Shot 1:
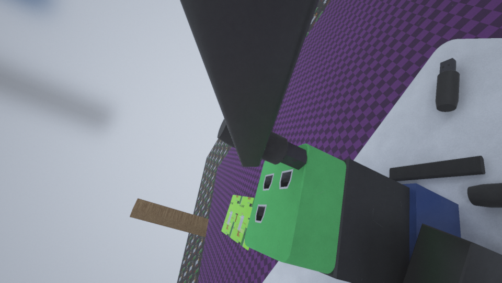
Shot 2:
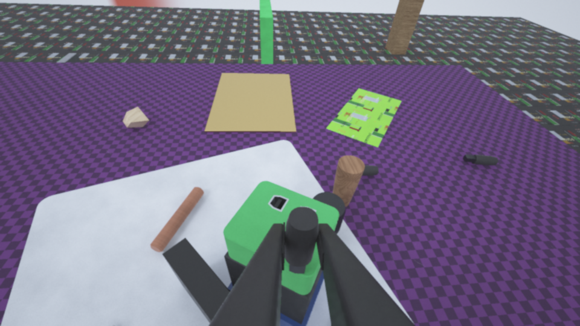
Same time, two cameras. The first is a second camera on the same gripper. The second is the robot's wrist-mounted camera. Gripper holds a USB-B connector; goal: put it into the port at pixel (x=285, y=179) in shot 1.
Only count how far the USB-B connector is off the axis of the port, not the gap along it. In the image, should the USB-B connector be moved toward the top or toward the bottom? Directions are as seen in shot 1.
Bottom
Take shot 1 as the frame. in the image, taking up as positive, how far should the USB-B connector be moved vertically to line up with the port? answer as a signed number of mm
-11.3 mm
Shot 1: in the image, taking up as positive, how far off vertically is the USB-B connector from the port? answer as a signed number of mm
+11.3 mm
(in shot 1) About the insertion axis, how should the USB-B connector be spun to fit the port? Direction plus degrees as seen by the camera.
CW 26°
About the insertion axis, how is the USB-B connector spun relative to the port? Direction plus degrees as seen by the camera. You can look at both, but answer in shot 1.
CCW 26°
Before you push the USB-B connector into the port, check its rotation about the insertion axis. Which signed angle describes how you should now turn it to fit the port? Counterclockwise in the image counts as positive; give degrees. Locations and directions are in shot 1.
-26°
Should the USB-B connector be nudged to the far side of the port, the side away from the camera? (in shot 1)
Yes
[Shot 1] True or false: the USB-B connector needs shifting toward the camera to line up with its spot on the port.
False
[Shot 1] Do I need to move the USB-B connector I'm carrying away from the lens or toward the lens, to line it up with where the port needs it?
I need to move it away from the lens.
